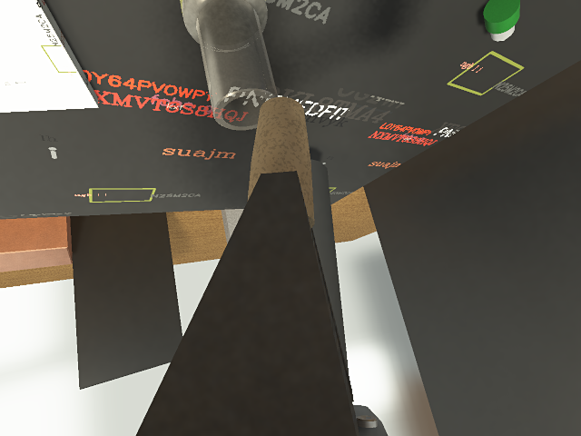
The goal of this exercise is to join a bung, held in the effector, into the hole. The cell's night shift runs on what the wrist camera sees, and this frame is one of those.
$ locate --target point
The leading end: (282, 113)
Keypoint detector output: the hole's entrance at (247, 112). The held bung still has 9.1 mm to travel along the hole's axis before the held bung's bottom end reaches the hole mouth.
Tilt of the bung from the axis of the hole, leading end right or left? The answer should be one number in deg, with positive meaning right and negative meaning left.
12.6

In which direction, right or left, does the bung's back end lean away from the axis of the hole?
left

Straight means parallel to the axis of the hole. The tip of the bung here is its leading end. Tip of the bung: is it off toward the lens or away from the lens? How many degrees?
Away from the lens, 8.4°

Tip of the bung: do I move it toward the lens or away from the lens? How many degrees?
Toward the lens, 8.4°

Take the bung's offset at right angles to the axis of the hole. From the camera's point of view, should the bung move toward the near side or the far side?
Toward the far side.

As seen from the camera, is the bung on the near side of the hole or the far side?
near

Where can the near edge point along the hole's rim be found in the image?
(242, 96)

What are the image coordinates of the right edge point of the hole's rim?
(271, 106)

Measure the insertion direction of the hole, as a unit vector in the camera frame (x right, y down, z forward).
[-0.22, -0.95, 0.24]

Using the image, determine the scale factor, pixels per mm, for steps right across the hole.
3.1

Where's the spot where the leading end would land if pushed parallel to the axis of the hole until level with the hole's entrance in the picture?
(275, 87)
